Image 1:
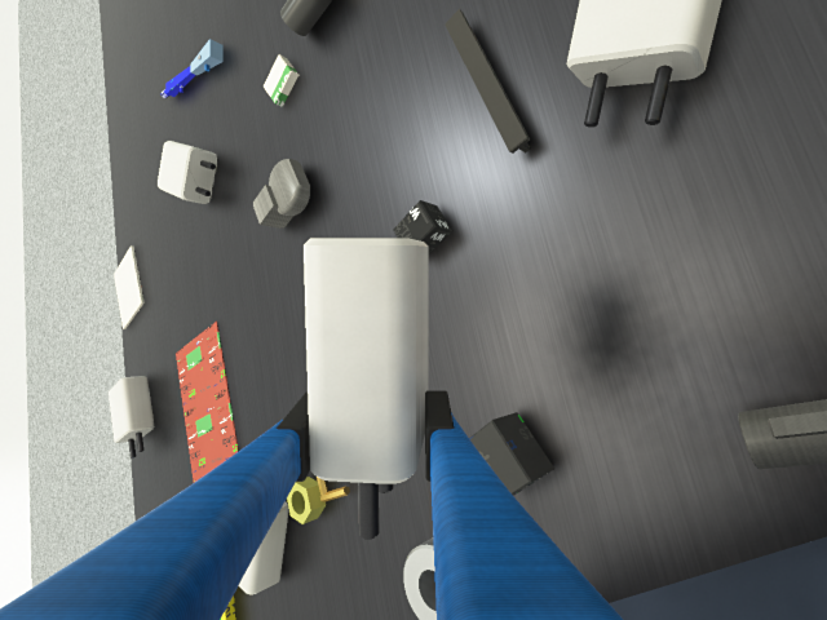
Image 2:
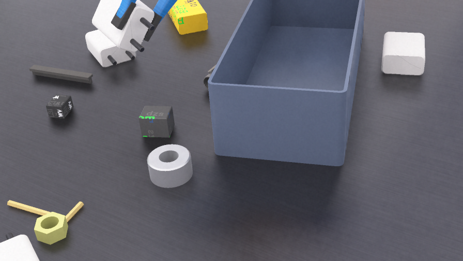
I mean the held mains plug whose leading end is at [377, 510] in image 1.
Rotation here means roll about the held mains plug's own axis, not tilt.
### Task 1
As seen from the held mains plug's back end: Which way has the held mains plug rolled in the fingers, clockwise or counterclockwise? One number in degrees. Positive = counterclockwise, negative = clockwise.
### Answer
-5.7
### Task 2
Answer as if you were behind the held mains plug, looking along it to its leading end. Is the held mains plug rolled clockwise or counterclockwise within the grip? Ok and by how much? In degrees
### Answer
Clockwise, 5.7°
